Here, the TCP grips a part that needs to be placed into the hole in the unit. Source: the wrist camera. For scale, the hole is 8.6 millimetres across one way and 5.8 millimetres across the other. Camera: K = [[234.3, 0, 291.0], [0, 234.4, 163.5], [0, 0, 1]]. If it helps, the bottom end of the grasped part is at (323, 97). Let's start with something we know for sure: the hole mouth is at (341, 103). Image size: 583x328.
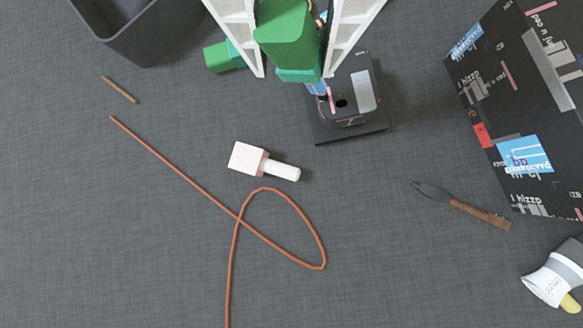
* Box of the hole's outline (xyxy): [335, 99, 347, 108]
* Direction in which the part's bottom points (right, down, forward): [0.33, 0.07, 0.94]
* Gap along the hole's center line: 1 mm
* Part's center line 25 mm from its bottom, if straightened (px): (324, 82)
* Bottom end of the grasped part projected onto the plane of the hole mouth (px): (323, 98)

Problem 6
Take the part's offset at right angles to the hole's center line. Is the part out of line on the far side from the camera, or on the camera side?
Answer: On the far side from the camera, 3 mm.

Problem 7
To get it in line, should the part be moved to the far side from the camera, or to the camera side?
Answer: To the camera side, 3 mm.

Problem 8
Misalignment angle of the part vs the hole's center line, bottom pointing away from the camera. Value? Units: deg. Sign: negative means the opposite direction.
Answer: 2

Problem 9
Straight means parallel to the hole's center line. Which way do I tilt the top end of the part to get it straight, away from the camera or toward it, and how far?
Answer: Away from the camera, 2 degrees

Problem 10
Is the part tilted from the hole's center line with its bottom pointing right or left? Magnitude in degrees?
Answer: 11 degrees right

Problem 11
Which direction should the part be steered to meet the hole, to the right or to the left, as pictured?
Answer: It should be steered to the right.

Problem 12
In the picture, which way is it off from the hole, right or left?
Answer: left

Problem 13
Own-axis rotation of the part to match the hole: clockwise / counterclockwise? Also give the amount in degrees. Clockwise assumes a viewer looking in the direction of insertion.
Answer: 22 degrees counterclockwise

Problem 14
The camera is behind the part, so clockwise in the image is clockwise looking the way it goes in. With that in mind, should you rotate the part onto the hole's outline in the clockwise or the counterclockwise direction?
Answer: Rotate it in the counterclockwise direction.
